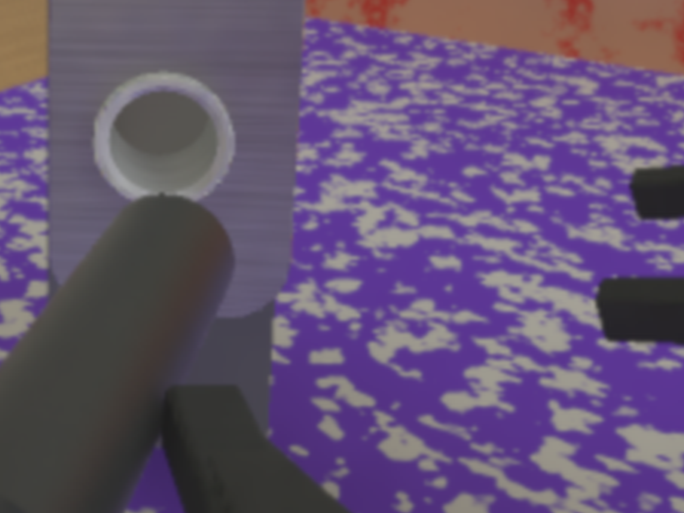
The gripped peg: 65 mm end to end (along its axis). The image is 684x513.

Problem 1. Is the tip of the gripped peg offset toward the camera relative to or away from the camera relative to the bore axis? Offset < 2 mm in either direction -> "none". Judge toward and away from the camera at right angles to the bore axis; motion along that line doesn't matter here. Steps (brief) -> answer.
Tip at (173, 247), bore at (163, 144)
Gap along the axis ≈ 49.4 mm
Pushed straight in, it lands at (161, 124)
Its miss has a component of 20.7 px toward the camera
Scale that way ≈ 5.67 px/mm
Offset = 20.7 / 5.67 = 3.7 mm
So: Toward

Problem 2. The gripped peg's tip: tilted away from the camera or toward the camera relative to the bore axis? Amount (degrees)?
Away, 2 degrees

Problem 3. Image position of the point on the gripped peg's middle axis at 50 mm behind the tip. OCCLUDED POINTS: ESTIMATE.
(32, 477)

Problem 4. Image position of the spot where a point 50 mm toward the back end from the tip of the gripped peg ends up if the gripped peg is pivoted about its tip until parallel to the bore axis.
(198, 506)
